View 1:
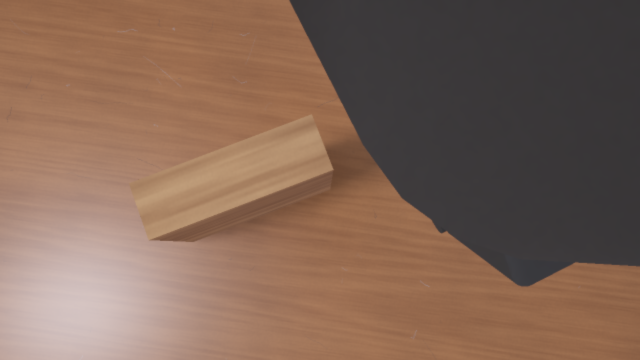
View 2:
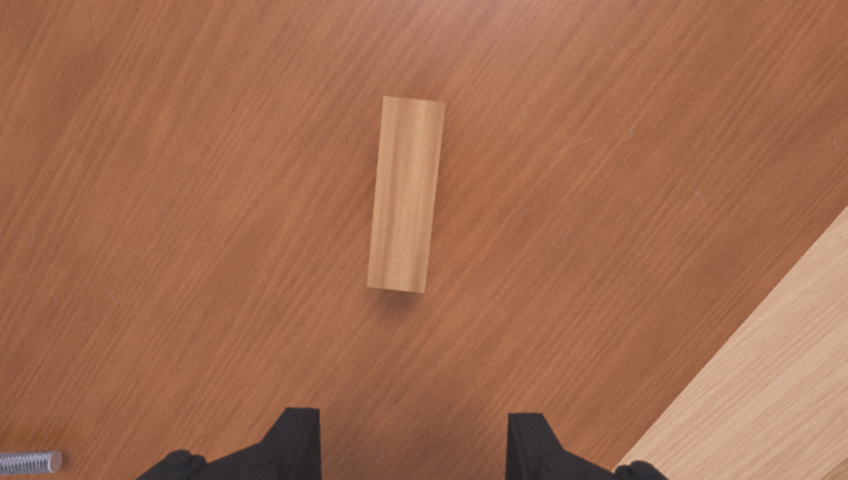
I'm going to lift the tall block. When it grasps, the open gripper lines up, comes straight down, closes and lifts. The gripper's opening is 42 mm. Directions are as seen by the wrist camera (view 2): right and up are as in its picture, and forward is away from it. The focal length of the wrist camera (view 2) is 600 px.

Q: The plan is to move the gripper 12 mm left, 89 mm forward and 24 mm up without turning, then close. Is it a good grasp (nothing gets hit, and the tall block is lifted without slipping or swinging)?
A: No.

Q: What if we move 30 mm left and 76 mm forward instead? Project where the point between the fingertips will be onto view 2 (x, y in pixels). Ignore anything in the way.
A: (331, 376)

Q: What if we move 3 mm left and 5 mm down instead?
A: (399, 476)

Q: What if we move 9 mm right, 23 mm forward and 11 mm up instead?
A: (450, 380)
